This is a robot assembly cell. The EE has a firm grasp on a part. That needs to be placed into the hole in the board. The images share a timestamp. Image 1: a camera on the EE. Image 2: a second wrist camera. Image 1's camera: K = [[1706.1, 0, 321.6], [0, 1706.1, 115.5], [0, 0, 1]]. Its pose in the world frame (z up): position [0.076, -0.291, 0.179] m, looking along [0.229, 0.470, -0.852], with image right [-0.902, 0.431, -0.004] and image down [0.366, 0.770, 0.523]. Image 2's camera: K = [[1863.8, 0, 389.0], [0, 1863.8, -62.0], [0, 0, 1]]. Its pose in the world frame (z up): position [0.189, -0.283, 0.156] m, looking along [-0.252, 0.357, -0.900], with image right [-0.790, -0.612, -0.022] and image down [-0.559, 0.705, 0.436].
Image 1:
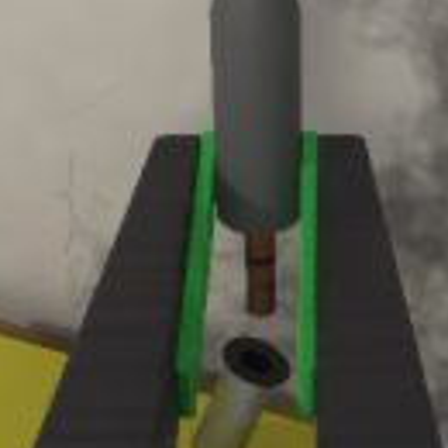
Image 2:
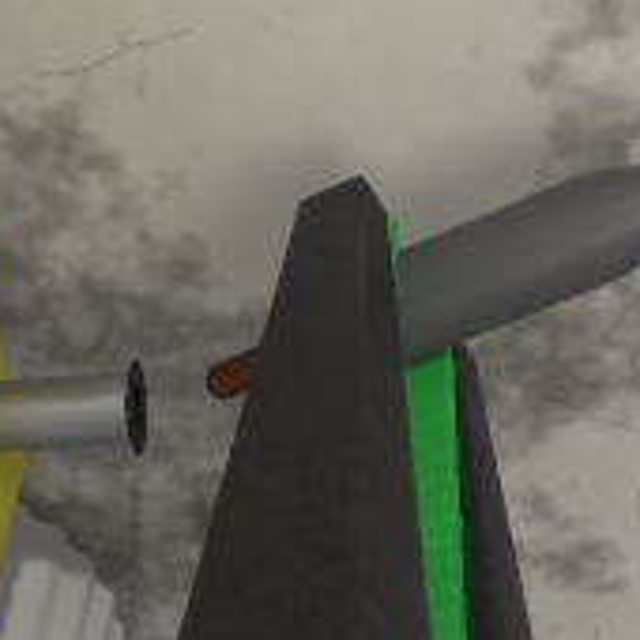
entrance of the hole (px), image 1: [256, 361]
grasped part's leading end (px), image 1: [261, 311]
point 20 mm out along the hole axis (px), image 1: [315, 233]
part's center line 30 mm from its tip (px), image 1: [256, 87]
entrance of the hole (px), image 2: [137, 407]
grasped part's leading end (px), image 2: [212, 385]
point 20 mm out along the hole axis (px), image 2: [352, 392]
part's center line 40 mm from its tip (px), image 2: [613, 221]
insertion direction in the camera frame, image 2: [-0.99, 0.08, 0.07]
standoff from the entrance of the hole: 7 mm
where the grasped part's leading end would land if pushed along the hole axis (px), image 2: [133, 390]
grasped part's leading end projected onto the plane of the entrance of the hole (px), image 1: [240, 357]
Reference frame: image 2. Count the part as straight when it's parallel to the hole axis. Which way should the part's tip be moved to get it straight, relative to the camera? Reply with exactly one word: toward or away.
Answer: toward
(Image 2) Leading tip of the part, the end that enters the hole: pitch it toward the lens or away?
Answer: Toward the lens
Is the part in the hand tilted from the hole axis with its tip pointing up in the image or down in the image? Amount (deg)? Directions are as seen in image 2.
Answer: down, 17 degrees
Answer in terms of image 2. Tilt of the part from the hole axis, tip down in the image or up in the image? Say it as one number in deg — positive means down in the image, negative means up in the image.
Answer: 17
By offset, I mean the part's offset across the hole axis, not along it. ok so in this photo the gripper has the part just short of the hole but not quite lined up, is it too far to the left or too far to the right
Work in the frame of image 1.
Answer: too far to the left
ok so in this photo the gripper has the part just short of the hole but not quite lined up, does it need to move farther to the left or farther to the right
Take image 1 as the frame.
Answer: farther to the right
